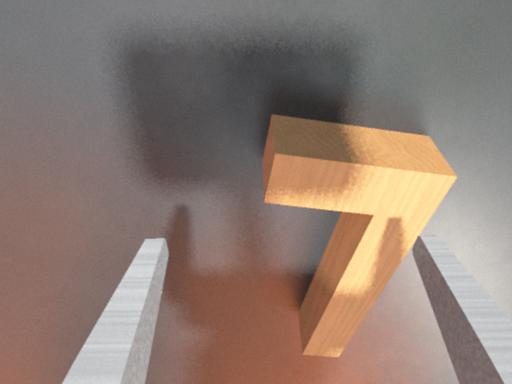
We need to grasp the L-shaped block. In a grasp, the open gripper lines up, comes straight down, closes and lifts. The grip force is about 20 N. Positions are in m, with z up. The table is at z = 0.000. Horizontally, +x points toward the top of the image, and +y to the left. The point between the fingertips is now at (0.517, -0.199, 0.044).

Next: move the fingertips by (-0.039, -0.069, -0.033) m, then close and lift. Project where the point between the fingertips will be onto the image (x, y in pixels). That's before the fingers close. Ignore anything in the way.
(441, 246)

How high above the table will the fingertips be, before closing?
0.011 m

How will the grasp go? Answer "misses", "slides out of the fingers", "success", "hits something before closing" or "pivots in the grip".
hits something before closing

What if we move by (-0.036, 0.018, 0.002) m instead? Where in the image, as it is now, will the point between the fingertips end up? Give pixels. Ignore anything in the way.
(232, 318)

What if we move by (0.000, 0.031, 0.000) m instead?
(181, 244)

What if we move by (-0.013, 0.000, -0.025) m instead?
(282, 214)

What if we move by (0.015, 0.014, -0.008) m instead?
(241, 185)
